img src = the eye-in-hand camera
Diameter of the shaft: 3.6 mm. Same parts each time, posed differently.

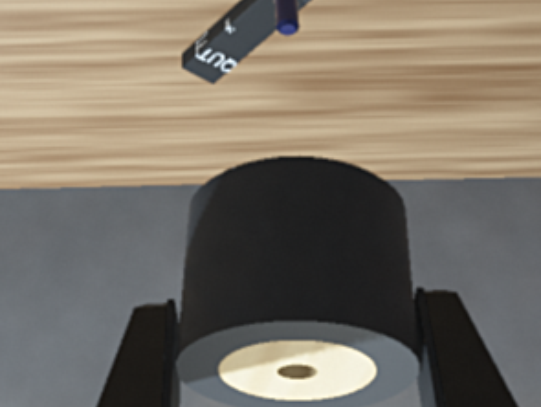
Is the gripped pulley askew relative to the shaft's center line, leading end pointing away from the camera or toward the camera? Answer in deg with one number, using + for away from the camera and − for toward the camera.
-4

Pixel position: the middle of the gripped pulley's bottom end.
[296, 211]

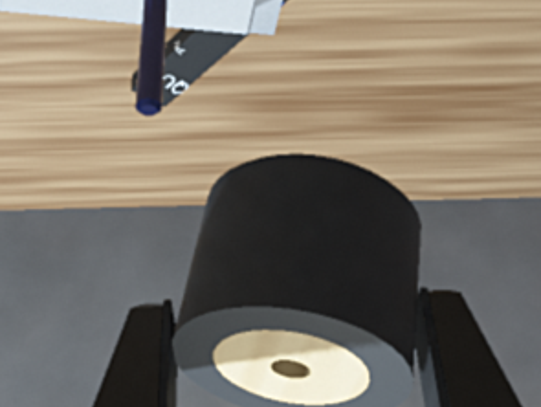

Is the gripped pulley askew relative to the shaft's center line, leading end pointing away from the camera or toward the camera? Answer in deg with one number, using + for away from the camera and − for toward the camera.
0

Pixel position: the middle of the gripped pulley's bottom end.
[313, 216]
